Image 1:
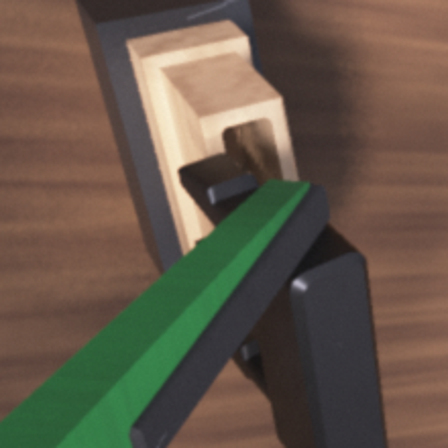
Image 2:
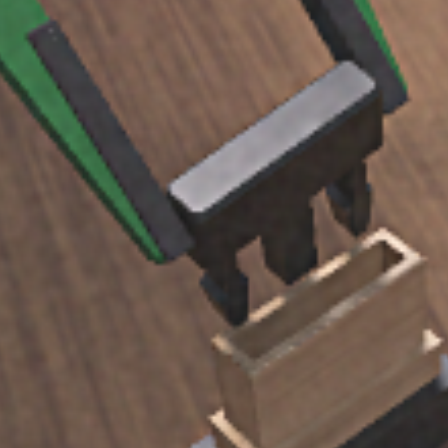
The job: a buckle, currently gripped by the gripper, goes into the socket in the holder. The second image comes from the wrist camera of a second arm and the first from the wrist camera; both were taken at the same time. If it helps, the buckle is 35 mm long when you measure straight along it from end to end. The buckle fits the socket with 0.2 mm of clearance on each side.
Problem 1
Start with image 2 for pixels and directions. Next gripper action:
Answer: Swing the buckle's tail end 9 degrees further from the camera, pivoting on its leading end. Move the buckle 0.41 cm to the right and 0.59 cm nearer to the camera. Then slide it straight in.

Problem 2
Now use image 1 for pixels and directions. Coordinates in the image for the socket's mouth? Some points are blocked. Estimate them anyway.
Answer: [268, 226]

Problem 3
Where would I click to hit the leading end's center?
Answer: [219, 249]

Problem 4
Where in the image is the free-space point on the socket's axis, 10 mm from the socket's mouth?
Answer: [291, 256]

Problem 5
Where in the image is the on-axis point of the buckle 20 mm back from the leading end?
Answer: [289, 323]

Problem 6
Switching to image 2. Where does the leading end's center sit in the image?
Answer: [292, 266]

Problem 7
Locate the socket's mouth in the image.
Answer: [319, 298]

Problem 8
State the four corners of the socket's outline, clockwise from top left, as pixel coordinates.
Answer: [228, 339], [382, 238], [408, 258], [253, 362]

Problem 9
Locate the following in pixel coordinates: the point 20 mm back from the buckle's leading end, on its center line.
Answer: [282, 195]

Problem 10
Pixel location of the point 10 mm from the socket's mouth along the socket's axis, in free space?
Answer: [315, 256]

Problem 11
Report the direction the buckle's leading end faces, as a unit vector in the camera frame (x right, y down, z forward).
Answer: [0.07, 0.49, 0.87]

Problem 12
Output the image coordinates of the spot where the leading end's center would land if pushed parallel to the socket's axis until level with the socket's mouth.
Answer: [292, 275]

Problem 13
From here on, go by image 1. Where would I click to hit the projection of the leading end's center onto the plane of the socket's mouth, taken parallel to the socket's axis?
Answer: [215, 242]
